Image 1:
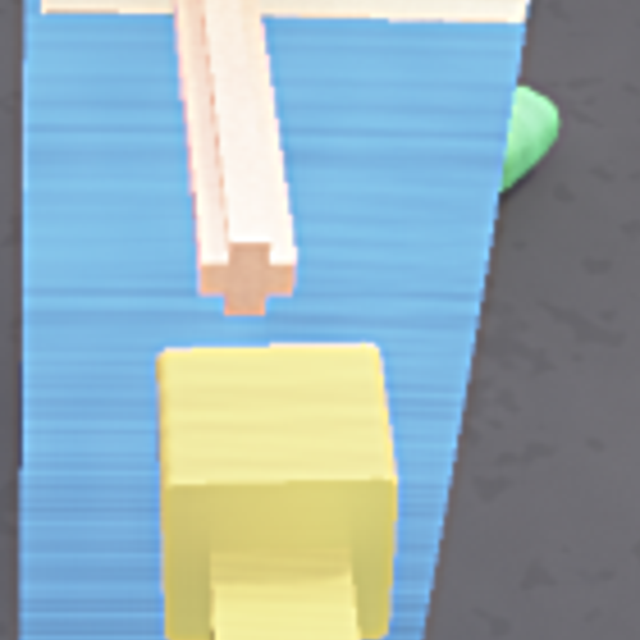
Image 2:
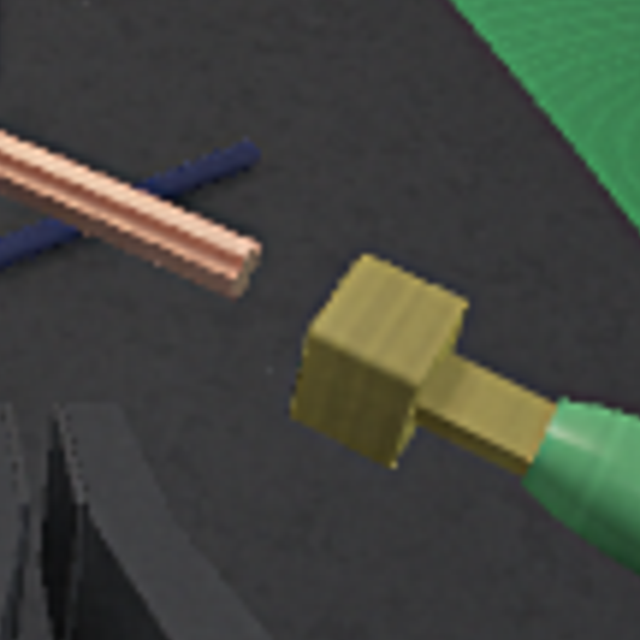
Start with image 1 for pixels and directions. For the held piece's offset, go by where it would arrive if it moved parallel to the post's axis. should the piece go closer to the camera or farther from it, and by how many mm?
closer to the camera, 5 mm

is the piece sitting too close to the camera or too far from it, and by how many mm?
too far from the camera, 5 mm

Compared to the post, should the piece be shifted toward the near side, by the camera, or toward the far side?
Toward the near side, 5 mm.

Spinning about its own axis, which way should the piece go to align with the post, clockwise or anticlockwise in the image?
It should go clockwise.

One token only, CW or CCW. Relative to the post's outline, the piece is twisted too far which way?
CCW
